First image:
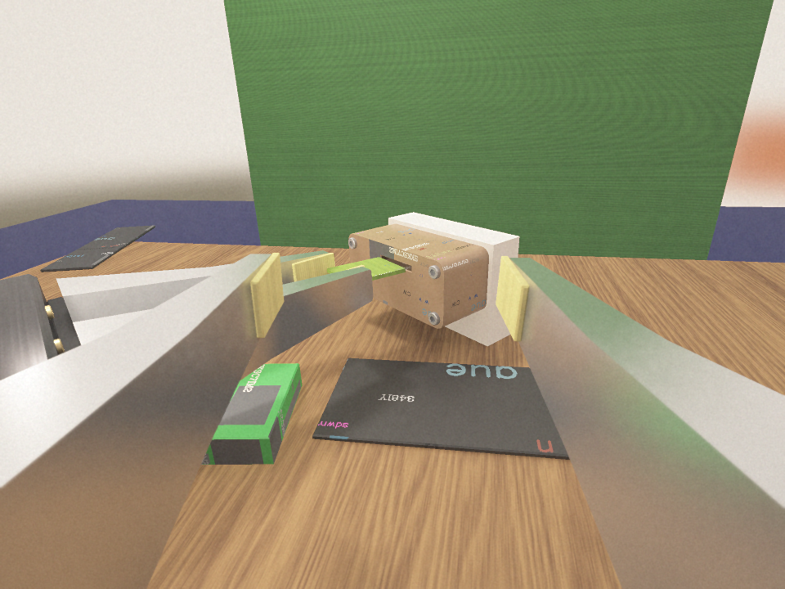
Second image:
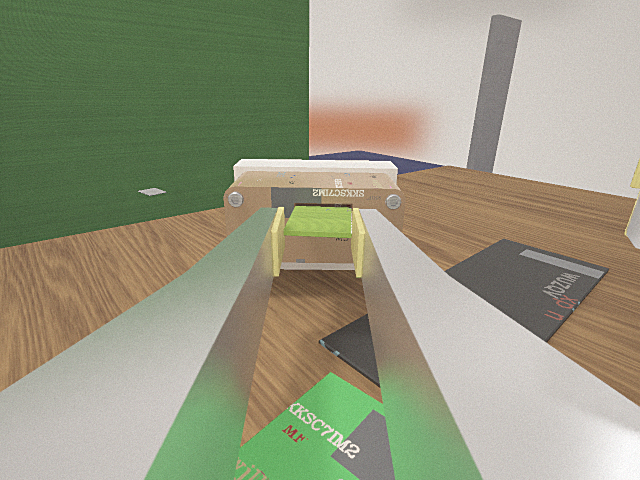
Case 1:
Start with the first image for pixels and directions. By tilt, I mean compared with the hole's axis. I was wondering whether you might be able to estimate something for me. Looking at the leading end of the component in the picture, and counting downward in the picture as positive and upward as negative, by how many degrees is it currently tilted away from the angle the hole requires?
+3°
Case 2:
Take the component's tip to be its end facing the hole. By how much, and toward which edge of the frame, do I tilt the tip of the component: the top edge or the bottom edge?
3° toward the top edge
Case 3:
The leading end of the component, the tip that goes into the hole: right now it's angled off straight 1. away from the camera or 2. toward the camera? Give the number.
2
